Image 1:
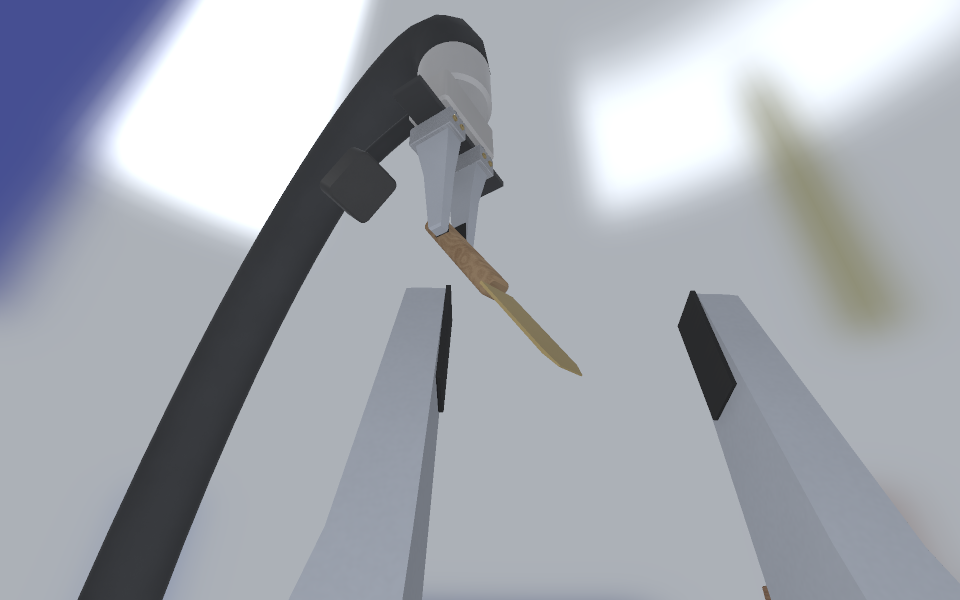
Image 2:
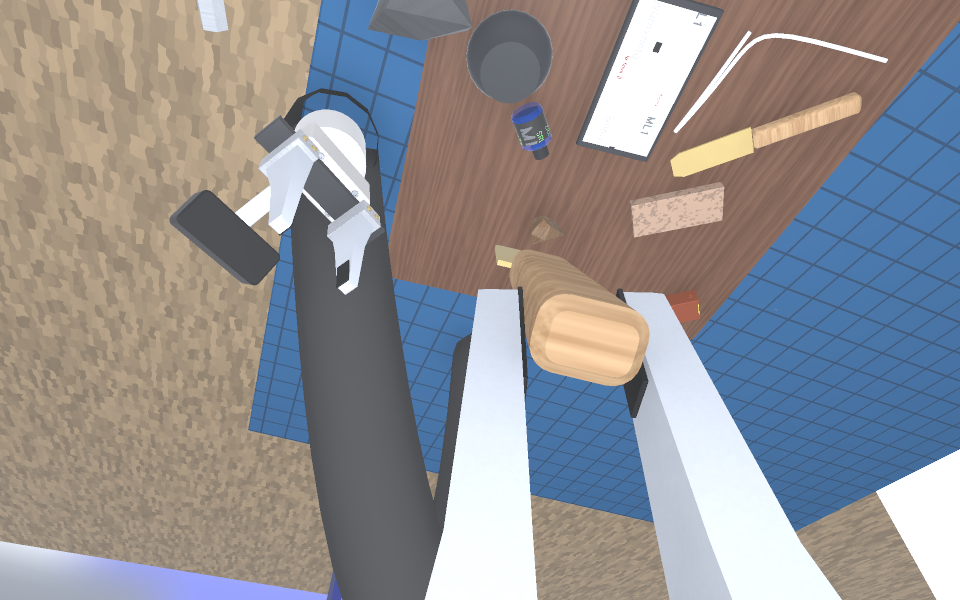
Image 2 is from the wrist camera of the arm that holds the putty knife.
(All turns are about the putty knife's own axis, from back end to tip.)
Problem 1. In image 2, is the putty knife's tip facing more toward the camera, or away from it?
away

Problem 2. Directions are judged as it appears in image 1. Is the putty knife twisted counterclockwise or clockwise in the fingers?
counterclockwise

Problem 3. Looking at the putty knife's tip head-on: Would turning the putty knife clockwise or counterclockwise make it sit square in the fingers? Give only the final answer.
clockwise

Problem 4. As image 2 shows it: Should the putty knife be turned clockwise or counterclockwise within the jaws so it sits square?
counterclockwise

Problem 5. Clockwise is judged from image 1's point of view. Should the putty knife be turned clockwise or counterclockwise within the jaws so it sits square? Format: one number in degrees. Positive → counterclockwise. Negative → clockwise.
-12.4
